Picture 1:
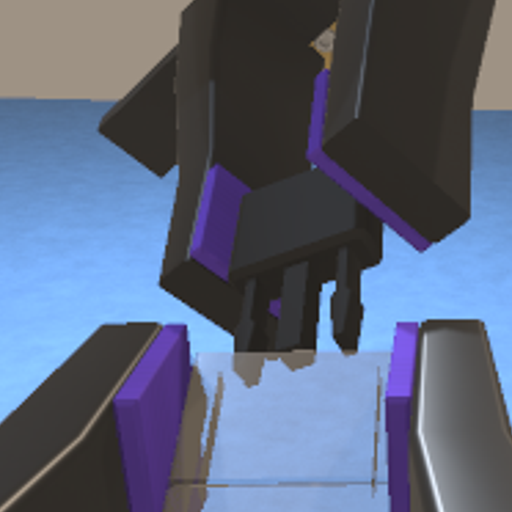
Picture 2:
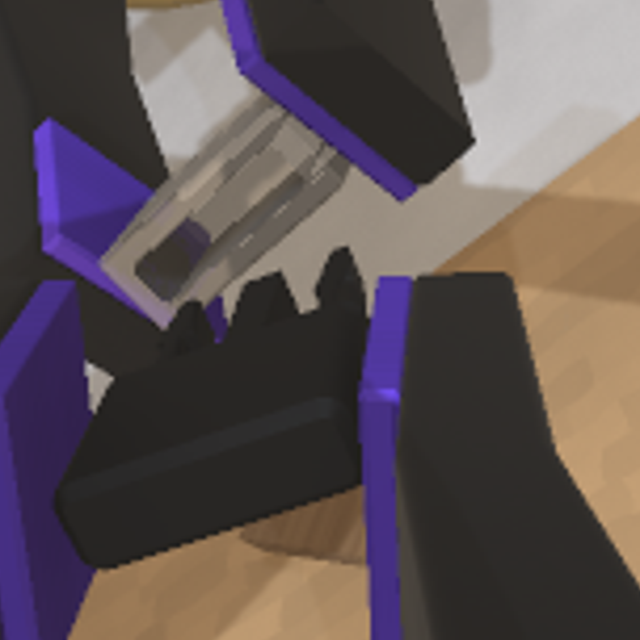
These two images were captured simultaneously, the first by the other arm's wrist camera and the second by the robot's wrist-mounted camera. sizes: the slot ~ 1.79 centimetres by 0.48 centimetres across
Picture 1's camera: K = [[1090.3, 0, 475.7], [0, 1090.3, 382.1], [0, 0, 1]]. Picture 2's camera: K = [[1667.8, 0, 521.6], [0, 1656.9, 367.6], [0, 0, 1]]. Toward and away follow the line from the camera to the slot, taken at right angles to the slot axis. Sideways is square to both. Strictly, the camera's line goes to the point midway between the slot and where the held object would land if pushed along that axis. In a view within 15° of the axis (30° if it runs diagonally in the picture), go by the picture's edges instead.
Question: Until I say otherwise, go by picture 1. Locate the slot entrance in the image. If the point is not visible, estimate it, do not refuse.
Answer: [301, 377]

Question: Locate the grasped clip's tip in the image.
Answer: [294, 360]

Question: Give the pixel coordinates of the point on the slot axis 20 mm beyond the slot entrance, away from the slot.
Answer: [315, 257]

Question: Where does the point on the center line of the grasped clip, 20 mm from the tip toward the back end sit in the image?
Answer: [305, 256]

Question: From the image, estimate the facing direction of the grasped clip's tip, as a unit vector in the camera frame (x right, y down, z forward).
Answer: [0.04, 0.72, -0.69]

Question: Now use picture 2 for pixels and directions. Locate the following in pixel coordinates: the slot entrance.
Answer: [218, 226]

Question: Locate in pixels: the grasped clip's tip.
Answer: [272, 294]

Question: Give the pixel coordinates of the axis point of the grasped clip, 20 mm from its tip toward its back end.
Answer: [241, 393]

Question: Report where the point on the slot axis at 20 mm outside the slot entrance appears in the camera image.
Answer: [167, 305]

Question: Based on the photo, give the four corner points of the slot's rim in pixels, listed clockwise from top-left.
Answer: [129, 268], [270, 142], [309, 182], [167, 306]

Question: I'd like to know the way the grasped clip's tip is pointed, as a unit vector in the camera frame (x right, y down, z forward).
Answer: [-0.02, -0.40, 0.91]

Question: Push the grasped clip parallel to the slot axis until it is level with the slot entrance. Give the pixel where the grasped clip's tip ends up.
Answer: [288, 262]

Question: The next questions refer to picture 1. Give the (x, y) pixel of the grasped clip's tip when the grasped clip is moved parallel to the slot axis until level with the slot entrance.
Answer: [287, 413]

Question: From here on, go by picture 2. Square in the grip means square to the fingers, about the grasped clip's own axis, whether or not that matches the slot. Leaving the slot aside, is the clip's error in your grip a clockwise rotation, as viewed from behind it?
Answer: No

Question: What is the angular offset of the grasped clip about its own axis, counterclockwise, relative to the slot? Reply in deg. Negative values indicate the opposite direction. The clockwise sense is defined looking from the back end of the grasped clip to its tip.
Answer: -21

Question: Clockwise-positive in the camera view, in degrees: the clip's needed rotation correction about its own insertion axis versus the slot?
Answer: -21°

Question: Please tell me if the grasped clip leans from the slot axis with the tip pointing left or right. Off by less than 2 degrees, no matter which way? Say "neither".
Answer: Left

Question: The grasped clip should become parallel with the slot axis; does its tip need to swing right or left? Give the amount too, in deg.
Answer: Right, 3 degrees
